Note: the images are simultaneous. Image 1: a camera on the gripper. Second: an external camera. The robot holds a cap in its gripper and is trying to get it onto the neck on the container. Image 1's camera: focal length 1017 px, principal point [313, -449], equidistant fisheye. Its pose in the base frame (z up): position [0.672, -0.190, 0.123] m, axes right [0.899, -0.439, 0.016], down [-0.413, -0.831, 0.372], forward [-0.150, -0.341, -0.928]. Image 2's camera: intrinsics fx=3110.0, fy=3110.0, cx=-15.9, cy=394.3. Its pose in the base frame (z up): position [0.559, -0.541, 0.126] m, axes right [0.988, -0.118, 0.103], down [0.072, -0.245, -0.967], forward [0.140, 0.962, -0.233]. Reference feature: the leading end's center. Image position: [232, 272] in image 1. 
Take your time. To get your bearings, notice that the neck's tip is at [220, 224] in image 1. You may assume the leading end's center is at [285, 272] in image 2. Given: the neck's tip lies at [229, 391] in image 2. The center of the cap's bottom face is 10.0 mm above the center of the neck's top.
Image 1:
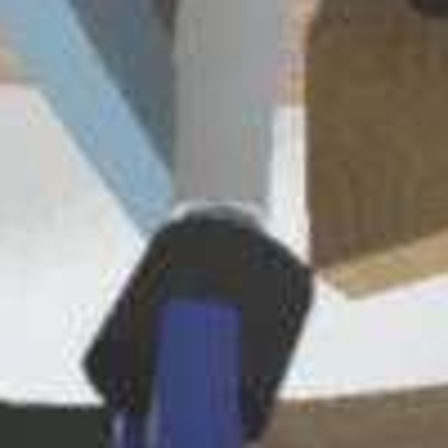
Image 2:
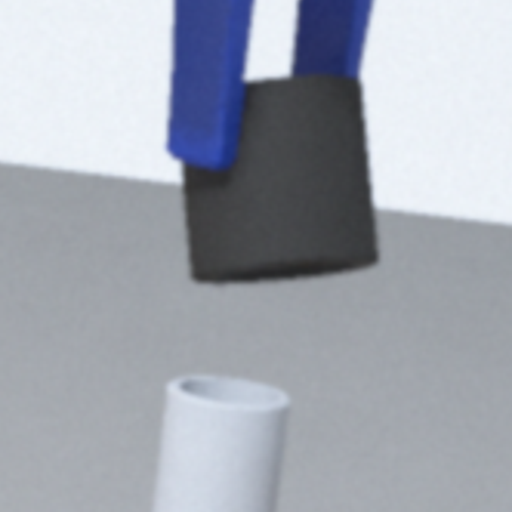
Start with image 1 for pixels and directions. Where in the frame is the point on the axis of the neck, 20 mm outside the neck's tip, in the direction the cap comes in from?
[211, 385]
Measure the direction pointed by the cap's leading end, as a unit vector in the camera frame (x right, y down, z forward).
[0.25, -0.15, 0.96]
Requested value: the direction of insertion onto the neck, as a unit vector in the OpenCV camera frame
[-0.02, -0.37, 0.93]
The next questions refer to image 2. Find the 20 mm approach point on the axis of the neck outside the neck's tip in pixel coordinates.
[257, 169]
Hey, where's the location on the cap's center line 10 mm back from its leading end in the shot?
[275, 162]
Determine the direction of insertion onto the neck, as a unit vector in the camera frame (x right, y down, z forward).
[-0.10, 0.97, 0.23]
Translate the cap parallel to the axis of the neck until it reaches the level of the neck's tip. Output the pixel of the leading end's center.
[271, 380]
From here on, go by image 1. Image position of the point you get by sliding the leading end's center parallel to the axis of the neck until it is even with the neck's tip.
[235, 191]
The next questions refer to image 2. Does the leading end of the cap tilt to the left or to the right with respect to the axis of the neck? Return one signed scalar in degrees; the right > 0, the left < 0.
12
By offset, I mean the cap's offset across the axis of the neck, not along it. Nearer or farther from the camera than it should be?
farther
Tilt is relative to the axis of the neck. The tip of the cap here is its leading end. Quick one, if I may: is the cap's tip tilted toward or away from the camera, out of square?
Toward
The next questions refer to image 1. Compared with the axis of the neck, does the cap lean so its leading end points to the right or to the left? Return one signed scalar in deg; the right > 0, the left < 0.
17
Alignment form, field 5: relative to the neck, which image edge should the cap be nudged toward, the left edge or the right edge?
Left edge
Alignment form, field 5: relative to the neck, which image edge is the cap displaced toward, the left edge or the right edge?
Right edge
